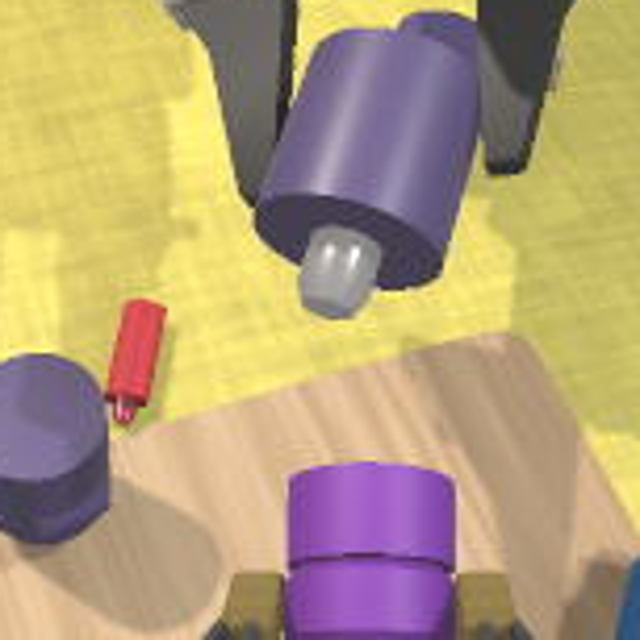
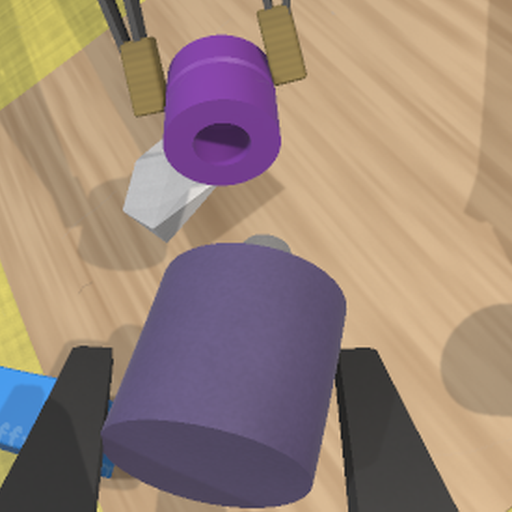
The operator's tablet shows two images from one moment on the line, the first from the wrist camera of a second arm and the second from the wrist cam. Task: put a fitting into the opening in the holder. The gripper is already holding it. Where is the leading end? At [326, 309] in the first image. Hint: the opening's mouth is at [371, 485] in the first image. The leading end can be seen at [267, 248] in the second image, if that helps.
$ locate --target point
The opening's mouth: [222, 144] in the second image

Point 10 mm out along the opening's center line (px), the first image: [372, 418]
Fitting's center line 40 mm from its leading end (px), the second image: [208, 452]
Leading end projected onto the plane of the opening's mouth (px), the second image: [259, 143]
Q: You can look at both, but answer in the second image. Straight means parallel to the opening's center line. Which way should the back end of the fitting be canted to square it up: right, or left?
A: It should be canted right.
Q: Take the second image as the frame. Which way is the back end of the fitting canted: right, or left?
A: It's canted left.
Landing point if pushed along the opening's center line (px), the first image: [321, 487]
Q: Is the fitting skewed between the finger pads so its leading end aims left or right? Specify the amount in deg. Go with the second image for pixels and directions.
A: Right, 14°
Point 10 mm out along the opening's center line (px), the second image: [222, 179]
